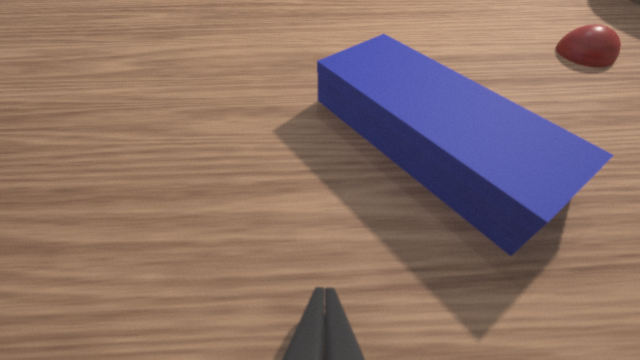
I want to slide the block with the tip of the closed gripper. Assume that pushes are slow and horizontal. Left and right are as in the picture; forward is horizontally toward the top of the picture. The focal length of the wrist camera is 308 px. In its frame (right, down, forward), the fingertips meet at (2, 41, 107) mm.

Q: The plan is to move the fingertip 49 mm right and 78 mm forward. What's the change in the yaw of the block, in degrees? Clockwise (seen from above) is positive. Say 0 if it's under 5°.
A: 0

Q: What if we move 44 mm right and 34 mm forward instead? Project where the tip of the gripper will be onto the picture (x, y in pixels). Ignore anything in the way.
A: (429, 215)
